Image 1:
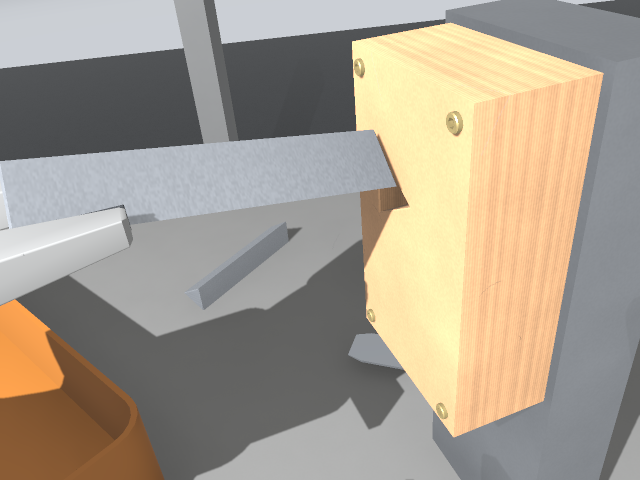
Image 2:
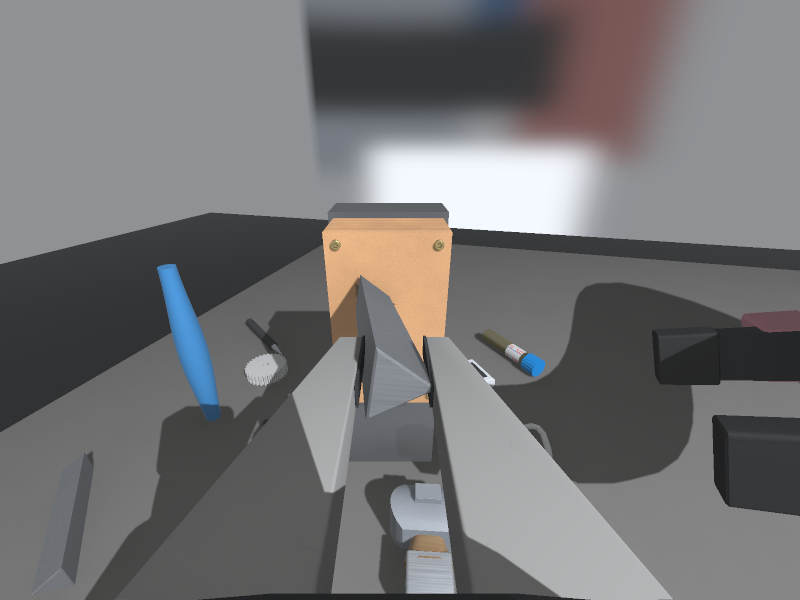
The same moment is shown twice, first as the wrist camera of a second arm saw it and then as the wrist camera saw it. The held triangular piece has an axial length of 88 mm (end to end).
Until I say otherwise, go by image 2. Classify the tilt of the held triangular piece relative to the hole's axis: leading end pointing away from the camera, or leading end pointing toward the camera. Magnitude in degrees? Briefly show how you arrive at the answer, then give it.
Leading end at (368, 293)
50 mm back along its center line: (377, 328)
If it were straight, that would be at (357, 356)
The difference has a component of 27.7 px toward the camera
At about 2.59 px/mm, that's 27.7 / 2.59 = 10.7 mm
Its back end leans asin(10.7 / 50) = 12° that way, so its leading end points away from the camera
Answer: 12° away
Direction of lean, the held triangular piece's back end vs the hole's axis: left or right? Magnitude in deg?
6° right
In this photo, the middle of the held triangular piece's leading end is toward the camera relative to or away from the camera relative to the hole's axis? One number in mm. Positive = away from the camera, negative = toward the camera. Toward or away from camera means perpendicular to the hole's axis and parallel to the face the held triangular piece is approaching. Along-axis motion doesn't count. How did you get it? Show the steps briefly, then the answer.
Image 2: leading end at (368, 293), hole at (369, 304)
Image 1: leading end at (377, 166), hole at (388, 188)
Let g be the gap along the axis, d the offset away from image 2's camera, and s the offset to the right in image 2
s ≈ -1.4 mm
In image 2 it looks -5.0 mm out along the axis: 0.45 g + 0.89 d + 0.01 s = -5.0
In image 1 it looks 1.2 mm out along the axis: 0.92 g + 0.26 d - 0.3 s = 1.2
Solving: g = 2.8 mm, d = -7.0 mm
Answer: -7.0
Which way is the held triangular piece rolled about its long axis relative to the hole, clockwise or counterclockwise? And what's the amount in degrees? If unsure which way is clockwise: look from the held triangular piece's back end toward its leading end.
9° clockwise
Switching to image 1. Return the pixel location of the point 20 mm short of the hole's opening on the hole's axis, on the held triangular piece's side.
(320, 206)
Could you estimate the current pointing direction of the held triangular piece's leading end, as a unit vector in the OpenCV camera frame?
[0.87, -0.16, 0.47]
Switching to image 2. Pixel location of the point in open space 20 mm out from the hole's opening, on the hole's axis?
(366, 325)
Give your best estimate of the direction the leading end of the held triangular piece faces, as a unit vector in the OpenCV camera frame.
[-0.14, -0.25, 0.96]
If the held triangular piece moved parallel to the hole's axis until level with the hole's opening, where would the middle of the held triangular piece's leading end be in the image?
(368, 291)
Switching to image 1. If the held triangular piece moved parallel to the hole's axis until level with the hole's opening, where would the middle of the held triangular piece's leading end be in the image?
(387, 164)
